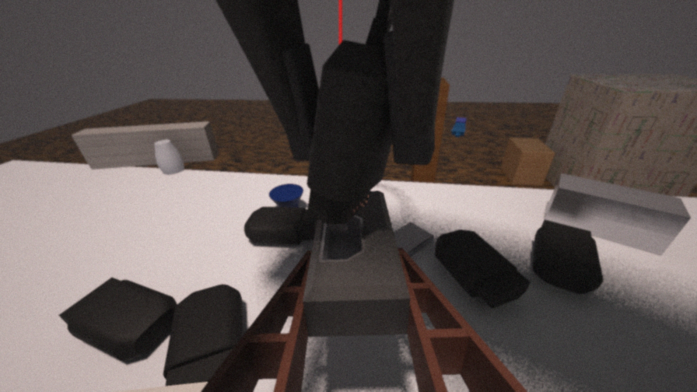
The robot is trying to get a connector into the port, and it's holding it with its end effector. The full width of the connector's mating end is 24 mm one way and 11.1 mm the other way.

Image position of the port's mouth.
x=343, y=233

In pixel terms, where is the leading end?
x=341, y=207

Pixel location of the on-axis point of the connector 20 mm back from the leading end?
x=354, y=148

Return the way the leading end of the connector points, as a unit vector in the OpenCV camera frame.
[-0.19, 0.87, 0.46]

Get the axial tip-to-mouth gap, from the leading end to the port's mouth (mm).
7

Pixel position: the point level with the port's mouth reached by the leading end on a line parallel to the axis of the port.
x=342, y=225

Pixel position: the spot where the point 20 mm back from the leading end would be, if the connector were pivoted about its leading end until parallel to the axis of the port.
x=338, y=147

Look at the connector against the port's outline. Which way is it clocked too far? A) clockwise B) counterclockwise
A

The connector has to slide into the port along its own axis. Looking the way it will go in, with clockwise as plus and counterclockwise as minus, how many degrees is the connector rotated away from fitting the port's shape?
+27.0°

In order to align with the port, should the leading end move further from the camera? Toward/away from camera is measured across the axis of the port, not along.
no

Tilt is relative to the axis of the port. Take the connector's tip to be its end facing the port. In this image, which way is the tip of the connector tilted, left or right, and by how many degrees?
Left, 13.1 degrees

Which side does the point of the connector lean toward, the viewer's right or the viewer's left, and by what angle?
The viewer's left, 13.1°
